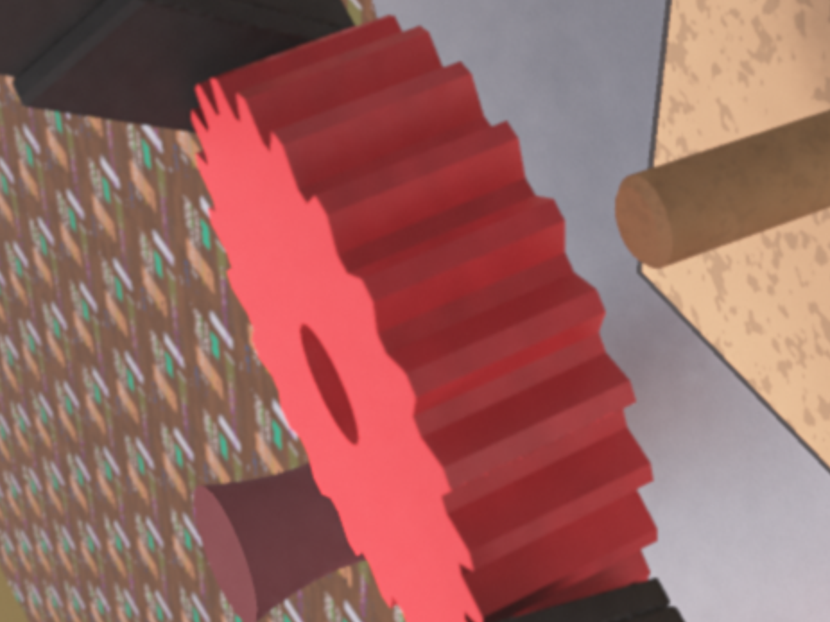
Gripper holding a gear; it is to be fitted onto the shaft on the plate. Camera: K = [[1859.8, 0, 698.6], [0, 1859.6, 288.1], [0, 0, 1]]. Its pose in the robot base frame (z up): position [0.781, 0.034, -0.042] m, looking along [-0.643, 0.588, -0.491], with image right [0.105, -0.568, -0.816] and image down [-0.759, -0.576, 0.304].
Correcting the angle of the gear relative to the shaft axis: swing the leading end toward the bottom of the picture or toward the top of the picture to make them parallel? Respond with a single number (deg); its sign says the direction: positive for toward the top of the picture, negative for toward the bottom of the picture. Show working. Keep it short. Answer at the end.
Leading end at (493, 312)
10 mm back along its center line: (377, 363)
If it were straight, that would be at (378, 353)
The difference has a component of 9.3 px toward the bottom of the picture
At about 13.19 px/mm, that's 9.3 / 13.19 = 0.7 mm
Its tail end leans asin(0.7 / 10) = 4° that way, so its leading end points toward the top of the picture
So: -4

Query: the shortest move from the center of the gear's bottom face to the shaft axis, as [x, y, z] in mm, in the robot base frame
[6.7, -2.7, 0.0]

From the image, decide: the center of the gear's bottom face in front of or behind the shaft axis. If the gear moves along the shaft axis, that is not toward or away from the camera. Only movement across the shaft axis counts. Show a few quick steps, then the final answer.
Leading end at (493, 312), shaft at (636, 224)
Gap along the axis ≈ 10.9 mm
Pushed straight on, it lands at (610, 270)
Its miss has a component of 39.0 px away from the viewer
Scale that way ≈ 5.84 px/mm
Offset = 39.0 / 5.84 = 6.7 mm
So: behind

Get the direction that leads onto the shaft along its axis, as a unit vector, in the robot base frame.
[0.00, 0.00, -1.00]

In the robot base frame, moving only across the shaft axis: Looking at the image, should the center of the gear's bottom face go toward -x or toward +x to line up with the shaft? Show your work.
Move toward the bottom of the picture ≈ -2.8 mm, along [-0.70, -0.71, 0.00]
Move away from the viewer ≈ -6.7 mm, along [-0.71, 0.70, 0.00]
x: -2.8 × -0.7 + -6.7 × -0.71 = 6.7 mm
So: +x

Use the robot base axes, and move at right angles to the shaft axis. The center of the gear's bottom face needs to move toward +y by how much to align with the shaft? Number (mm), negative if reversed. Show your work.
Move toward the bottom of the picture ≈ -2.8 mm, along [-0.70, -0.71, 0.00]
Move away from the viewer ≈ -6.7 mm, along [-0.71, 0.70, 0.00]
y: -2.8 × -0.71 + -6.7 × 0.7 = -2.7 mm
So: -2.7

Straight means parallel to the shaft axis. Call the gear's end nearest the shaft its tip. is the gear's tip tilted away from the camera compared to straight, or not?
no

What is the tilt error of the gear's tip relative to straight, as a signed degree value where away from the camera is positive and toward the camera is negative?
-7°

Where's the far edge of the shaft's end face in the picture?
(618, 231)

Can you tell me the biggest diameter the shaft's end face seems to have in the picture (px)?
79 px

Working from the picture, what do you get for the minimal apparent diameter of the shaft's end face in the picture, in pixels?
38 px

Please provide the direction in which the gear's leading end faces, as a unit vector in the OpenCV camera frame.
[0.84, -0.38, 0.38]

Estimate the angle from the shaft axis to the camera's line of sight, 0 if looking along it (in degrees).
62 degrees

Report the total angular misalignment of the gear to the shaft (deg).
8 degrees
